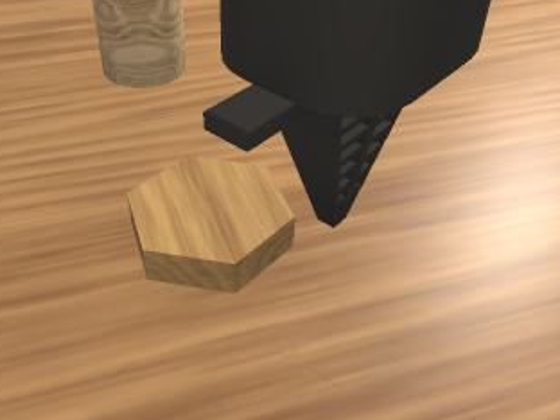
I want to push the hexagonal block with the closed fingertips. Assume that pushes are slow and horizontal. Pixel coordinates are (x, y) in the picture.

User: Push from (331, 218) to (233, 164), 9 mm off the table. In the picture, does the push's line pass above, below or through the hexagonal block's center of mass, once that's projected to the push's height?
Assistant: Above it

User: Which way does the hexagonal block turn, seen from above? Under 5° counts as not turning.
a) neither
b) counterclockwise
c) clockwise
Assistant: b
